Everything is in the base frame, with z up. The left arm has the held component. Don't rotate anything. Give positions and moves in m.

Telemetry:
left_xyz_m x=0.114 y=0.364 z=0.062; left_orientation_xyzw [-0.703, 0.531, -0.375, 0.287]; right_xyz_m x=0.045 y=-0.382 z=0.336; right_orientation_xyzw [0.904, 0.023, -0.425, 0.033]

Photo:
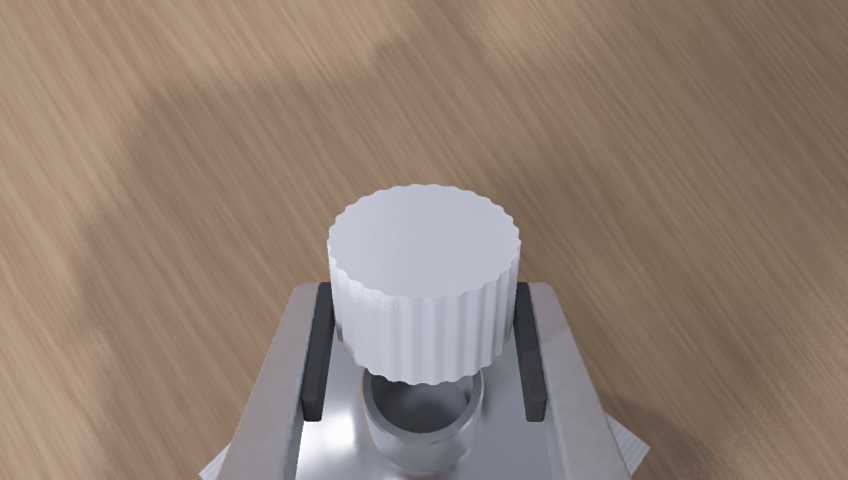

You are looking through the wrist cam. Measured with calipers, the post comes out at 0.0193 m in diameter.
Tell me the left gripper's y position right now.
0.364 m
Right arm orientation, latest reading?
[0.904, 0.023, -0.425, 0.033]
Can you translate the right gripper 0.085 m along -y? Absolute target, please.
x=0.045 y=-0.467 z=0.336
